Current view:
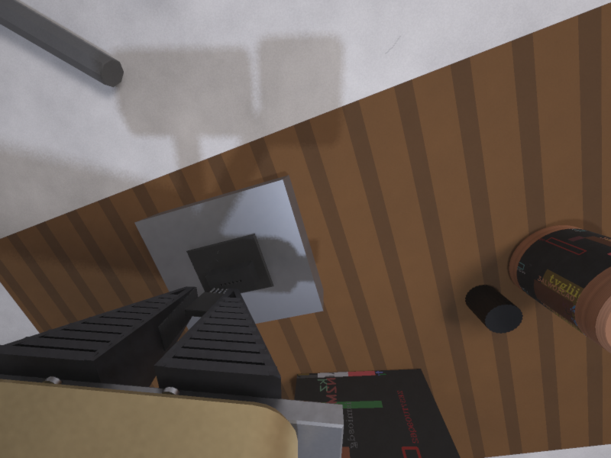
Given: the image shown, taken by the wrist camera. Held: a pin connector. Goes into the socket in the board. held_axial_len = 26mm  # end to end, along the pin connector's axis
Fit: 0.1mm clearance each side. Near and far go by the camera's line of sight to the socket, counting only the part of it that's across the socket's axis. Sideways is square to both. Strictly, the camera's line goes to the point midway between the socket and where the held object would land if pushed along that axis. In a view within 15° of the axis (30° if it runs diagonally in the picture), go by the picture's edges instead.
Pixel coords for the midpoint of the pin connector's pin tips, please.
[224, 289]
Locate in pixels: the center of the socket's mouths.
[230, 283]
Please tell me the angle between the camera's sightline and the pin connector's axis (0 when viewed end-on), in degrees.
35°
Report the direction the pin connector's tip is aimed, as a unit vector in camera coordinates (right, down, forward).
[0.12, -0.18, 0.98]
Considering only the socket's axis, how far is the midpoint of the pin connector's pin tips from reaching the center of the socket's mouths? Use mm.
6.9 mm
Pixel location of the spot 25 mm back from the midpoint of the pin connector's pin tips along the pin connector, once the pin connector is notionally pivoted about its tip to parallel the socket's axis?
[204, 318]
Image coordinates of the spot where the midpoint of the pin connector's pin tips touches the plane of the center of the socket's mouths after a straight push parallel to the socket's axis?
[229, 283]
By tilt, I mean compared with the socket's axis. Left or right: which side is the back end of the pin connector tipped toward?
Left
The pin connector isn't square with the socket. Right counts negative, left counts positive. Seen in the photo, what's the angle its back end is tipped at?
5°
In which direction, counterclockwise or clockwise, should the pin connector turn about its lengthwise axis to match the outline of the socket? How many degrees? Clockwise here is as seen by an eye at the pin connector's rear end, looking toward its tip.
Counterclockwise, 16°
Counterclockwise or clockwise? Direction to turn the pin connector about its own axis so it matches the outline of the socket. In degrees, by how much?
Counterclockwise, 16°
